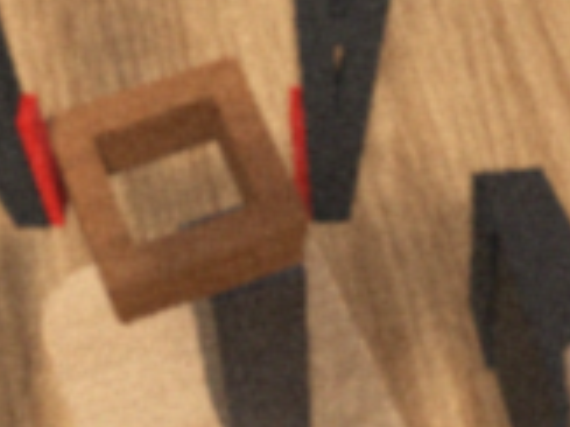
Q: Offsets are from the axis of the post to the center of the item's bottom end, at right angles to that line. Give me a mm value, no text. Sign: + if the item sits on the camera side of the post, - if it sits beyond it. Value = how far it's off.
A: 2.5

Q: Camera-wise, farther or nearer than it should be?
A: Nearer

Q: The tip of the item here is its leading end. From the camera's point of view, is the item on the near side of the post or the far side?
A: The near side.

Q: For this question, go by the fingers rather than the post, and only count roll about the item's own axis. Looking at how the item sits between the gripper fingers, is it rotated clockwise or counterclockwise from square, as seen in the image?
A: Counterclockwise

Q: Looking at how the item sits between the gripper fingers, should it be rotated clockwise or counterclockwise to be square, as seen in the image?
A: Clockwise

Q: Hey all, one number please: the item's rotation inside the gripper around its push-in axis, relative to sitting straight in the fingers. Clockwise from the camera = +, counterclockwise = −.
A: -23°

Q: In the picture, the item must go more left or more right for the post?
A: More right

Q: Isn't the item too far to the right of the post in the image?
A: No

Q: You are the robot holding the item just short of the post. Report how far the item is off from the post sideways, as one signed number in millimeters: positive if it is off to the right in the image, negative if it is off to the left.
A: -6.5 mm

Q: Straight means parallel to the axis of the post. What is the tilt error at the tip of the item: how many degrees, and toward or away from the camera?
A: 7° away from the camera

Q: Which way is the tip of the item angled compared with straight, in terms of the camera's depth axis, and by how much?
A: Away from the camera, 7°
